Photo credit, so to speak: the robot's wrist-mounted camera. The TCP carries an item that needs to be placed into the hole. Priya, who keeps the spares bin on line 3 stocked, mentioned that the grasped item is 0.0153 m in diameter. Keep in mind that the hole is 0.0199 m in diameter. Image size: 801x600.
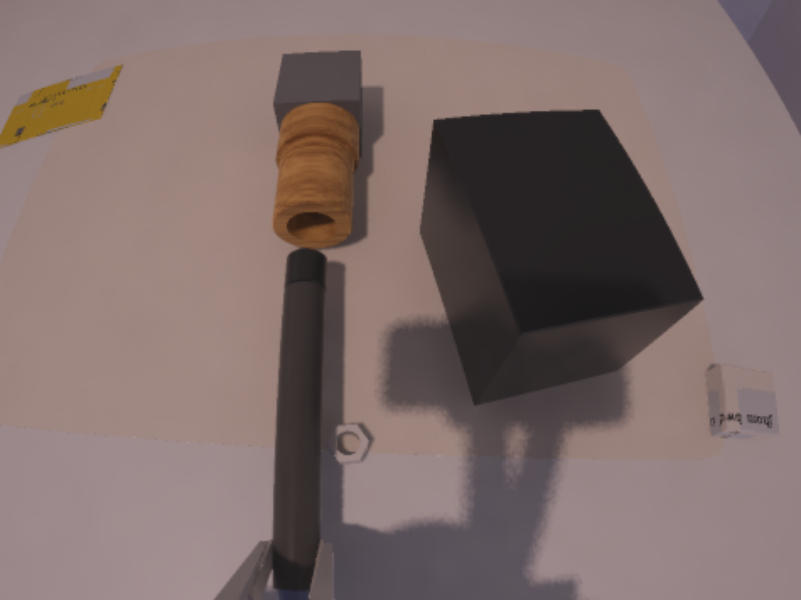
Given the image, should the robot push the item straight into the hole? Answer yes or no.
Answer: Yes. It's lined up and straight, so push it straight in.

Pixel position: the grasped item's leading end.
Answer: [307, 257]

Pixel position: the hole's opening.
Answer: [312, 227]

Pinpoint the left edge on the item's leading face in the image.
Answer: [289, 256]

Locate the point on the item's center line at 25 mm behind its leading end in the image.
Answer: [303, 317]

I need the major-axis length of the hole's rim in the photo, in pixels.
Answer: 51

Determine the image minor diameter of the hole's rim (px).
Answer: 29

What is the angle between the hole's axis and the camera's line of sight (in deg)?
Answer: 54.6

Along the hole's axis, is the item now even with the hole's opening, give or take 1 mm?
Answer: No

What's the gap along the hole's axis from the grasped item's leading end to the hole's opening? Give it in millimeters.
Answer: 14.9 mm

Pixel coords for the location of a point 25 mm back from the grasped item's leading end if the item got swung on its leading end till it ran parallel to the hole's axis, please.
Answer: [303, 317]

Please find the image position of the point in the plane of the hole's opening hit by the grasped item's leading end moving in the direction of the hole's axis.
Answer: [309, 225]
